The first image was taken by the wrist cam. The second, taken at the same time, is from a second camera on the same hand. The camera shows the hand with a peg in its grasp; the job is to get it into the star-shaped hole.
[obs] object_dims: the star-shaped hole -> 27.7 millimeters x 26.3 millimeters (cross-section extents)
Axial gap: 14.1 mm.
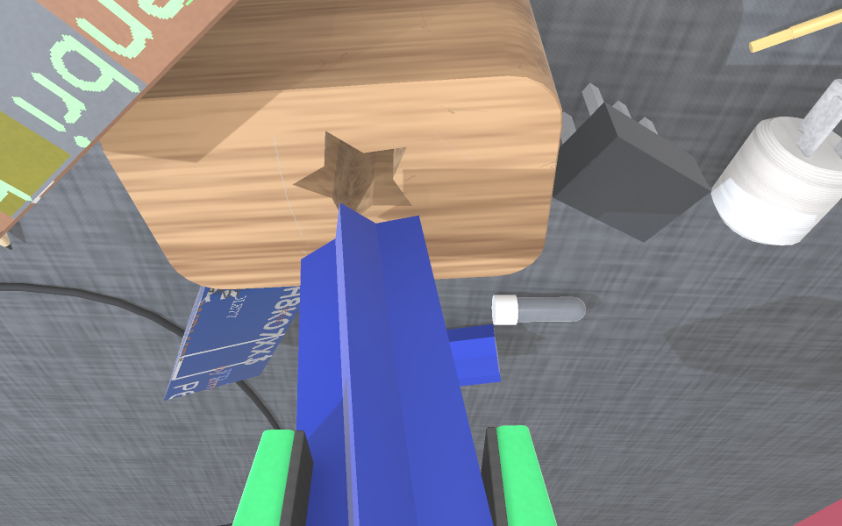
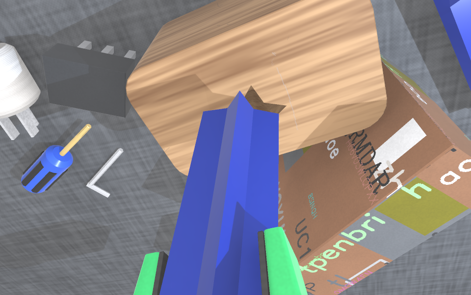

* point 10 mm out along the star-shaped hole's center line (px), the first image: (354, 212)
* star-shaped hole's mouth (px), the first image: (357, 180)
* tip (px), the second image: (240, 121)
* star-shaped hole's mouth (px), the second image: (252, 117)
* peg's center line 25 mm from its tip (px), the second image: (234, 176)
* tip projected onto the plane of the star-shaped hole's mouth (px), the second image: (241, 102)
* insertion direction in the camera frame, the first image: [-0.01, -0.75, 0.66]
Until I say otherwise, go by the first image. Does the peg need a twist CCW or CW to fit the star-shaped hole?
It needs a 3° twist CCW.
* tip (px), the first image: (367, 252)
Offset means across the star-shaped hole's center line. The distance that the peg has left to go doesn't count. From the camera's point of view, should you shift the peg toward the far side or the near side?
The near side
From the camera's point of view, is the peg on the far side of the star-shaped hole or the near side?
The far side
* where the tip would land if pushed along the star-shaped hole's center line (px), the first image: (370, 207)
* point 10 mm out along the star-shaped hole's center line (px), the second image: (253, 130)
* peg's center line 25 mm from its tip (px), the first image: (376, 336)
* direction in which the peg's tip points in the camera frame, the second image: [0.09, -0.74, 0.66]
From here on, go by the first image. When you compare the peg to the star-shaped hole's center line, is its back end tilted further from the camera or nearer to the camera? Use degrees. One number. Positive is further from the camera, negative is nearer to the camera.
-10
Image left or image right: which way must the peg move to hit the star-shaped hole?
Image left
